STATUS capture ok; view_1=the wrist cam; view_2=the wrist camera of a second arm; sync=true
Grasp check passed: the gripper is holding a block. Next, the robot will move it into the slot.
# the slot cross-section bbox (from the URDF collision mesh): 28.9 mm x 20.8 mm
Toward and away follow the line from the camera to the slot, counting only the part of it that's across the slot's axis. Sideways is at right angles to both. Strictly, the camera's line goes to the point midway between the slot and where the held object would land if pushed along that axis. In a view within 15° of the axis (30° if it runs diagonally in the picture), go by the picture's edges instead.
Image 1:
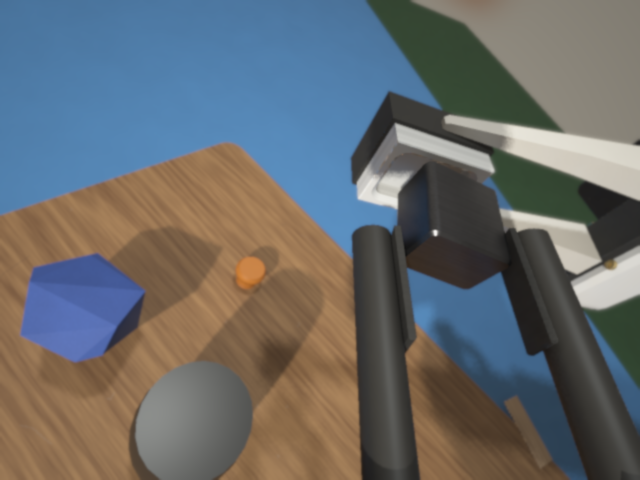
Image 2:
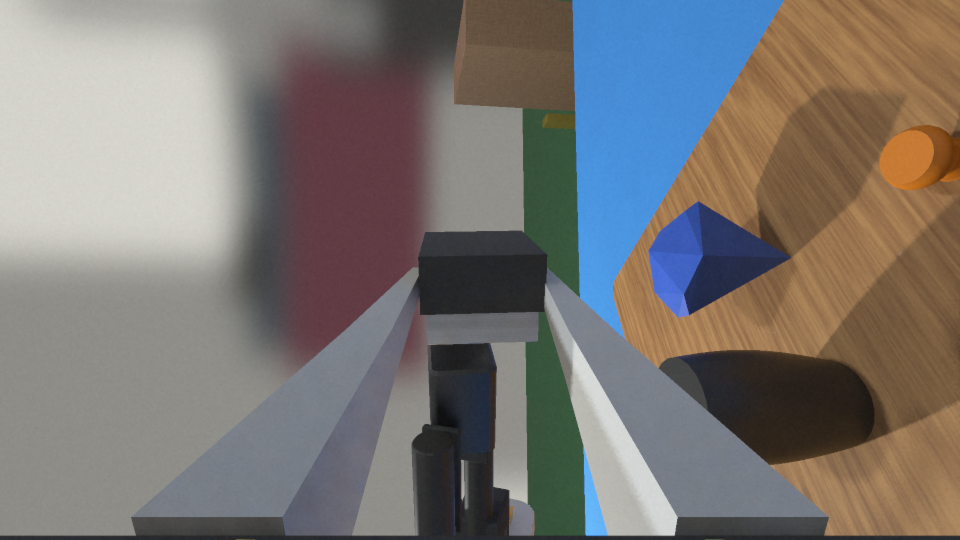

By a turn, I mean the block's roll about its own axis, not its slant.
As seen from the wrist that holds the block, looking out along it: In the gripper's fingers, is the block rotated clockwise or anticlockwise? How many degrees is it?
22 deg clockwise
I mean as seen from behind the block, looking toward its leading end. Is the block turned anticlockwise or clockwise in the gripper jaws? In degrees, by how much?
22 deg clockwise
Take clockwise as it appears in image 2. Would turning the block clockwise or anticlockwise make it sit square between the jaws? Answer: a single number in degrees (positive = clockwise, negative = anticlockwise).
22
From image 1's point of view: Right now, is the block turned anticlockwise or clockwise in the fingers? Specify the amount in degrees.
22 deg clockwise
